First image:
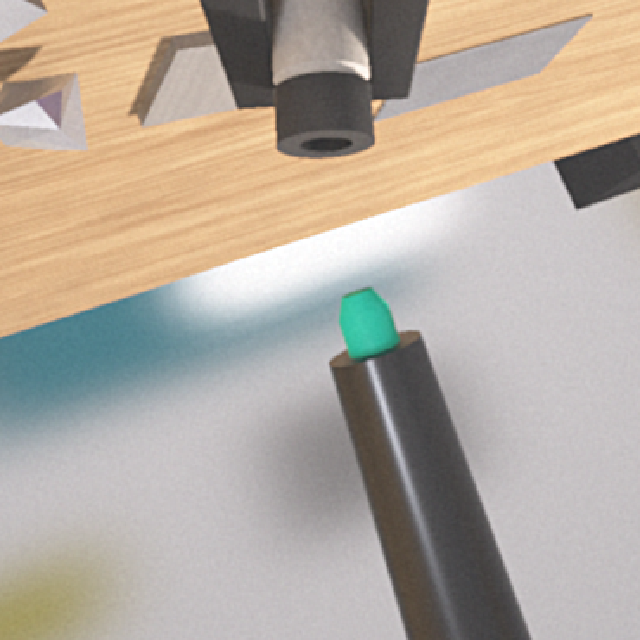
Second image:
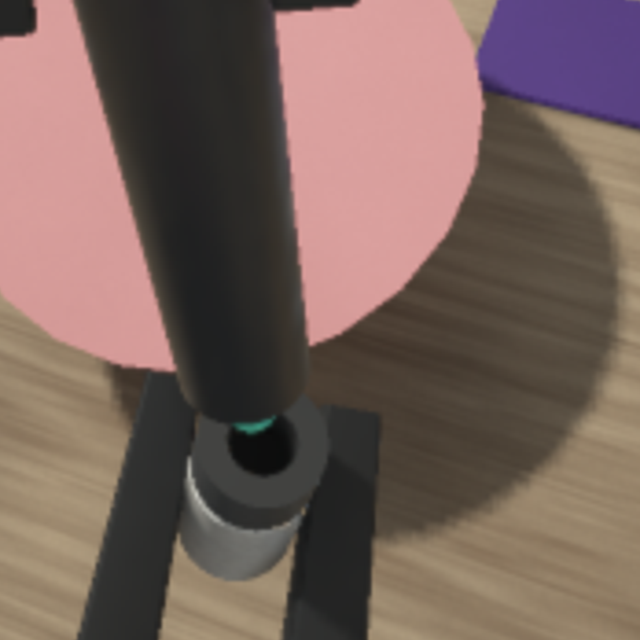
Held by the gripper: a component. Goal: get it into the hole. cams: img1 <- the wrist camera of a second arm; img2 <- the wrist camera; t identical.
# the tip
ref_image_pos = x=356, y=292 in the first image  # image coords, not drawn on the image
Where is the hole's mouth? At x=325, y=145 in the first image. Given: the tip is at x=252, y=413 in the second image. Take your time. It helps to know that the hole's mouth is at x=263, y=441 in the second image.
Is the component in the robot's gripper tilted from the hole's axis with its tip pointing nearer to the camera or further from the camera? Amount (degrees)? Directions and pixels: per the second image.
11° nearer

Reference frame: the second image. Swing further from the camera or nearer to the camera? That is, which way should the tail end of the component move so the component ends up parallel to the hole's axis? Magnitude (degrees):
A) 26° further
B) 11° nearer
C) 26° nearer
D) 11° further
B

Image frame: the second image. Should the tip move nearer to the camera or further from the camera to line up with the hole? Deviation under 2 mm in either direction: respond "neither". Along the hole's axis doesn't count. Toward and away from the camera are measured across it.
Further

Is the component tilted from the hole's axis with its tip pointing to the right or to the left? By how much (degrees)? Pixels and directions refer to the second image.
17° right

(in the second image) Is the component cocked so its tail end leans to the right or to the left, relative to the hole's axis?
Left

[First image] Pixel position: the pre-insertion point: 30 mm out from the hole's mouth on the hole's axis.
x=345, y=451

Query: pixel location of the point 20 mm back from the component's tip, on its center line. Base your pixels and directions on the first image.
x=424, y=501

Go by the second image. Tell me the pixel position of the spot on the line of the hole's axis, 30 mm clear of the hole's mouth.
x=313, y=298

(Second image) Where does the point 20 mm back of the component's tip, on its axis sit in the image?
x=218, y=235

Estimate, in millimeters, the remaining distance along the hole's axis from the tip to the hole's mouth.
15.9 mm

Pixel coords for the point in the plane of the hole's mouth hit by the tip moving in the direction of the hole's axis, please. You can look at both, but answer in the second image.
x=231, y=479

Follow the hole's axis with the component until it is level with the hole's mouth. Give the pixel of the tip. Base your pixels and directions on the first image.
x=345, y=134

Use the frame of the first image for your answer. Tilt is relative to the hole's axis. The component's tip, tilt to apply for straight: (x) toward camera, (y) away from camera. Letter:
y
